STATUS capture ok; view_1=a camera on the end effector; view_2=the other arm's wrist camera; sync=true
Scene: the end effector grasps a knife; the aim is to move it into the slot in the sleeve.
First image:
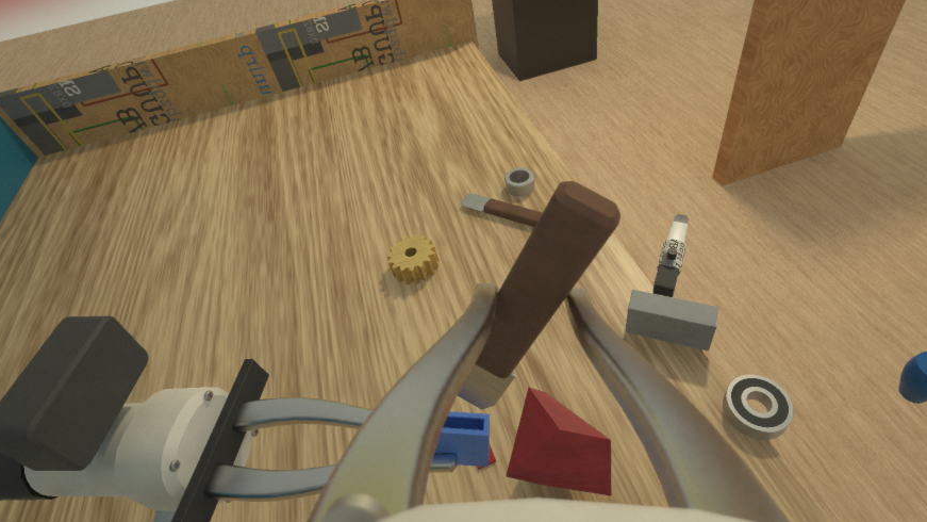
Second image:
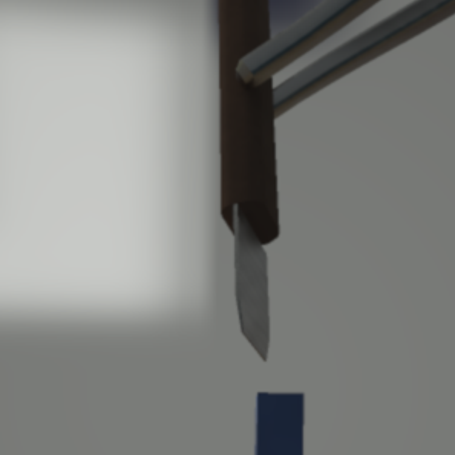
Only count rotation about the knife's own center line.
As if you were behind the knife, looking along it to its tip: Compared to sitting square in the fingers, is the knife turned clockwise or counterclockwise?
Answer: clockwise
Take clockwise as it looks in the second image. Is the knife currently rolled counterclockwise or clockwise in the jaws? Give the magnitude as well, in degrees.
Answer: 18 degrees counterclockwise
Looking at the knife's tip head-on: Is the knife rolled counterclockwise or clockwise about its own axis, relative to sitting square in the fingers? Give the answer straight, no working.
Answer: counterclockwise
